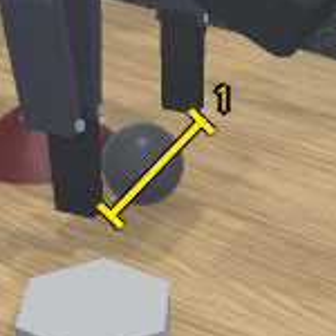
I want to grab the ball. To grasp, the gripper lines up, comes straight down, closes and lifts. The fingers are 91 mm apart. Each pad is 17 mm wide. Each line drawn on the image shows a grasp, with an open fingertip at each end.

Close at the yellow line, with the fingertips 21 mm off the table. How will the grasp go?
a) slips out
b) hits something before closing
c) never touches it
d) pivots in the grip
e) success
e
